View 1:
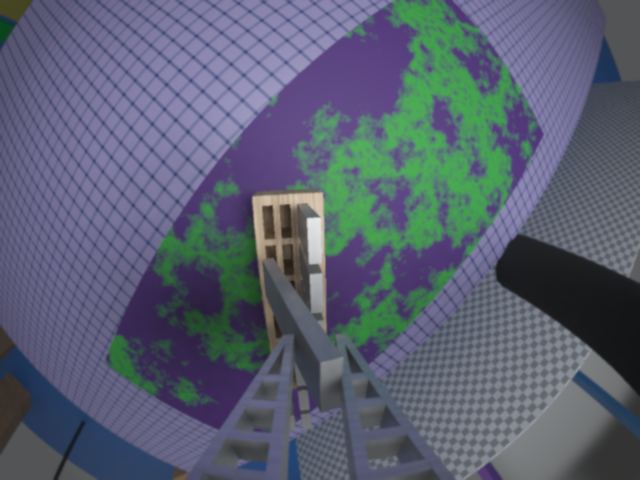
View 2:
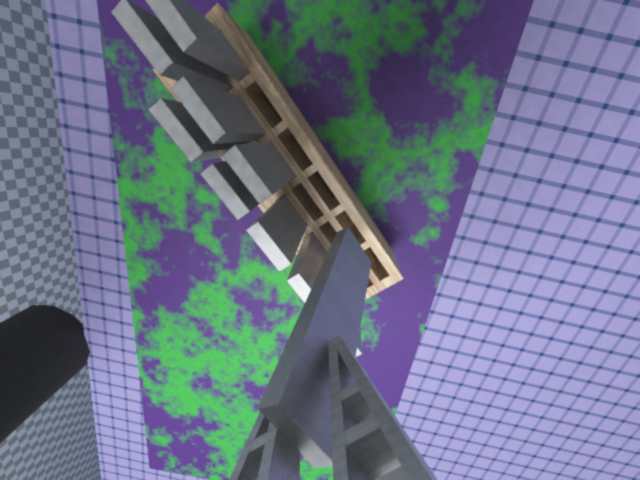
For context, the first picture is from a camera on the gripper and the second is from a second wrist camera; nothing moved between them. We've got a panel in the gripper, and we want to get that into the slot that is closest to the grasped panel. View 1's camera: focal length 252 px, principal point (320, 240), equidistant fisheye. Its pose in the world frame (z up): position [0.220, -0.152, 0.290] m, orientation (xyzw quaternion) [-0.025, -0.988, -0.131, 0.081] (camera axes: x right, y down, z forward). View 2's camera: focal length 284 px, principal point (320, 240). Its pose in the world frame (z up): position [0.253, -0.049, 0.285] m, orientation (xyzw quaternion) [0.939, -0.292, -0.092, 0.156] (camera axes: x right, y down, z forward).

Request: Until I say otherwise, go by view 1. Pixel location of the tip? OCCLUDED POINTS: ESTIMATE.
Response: (269, 276)
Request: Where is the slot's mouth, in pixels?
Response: (271, 261)
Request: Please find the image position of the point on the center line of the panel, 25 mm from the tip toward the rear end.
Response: (278, 295)
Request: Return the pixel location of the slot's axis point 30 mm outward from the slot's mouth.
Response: (271, 279)
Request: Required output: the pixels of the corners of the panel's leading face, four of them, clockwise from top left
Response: (262, 259), (273, 257), (275, 292), (265, 294)
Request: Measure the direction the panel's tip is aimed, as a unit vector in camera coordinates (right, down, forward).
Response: [-0.37, -0.23, 0.90]
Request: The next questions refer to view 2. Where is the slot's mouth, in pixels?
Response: (350, 229)
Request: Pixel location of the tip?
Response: (354, 247)
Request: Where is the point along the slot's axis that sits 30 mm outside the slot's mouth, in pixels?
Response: (351, 248)
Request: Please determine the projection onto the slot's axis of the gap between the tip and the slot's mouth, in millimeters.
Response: 28.0 mm
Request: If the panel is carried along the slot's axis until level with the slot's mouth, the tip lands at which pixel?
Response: (352, 229)
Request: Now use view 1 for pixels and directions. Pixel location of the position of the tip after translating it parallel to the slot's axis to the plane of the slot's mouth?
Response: (270, 260)
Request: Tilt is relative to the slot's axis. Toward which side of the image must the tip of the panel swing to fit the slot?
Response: Right
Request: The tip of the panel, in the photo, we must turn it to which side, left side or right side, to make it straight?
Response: right
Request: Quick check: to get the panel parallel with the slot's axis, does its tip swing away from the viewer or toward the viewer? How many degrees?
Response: Toward, 2.1°
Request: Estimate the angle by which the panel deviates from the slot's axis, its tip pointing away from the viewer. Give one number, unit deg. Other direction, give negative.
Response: 2.1
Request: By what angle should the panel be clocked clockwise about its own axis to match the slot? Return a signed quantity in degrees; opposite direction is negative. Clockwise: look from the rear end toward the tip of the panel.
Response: -1.4
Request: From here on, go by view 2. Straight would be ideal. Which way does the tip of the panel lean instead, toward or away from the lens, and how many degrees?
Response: Toward the lens, 6.3°
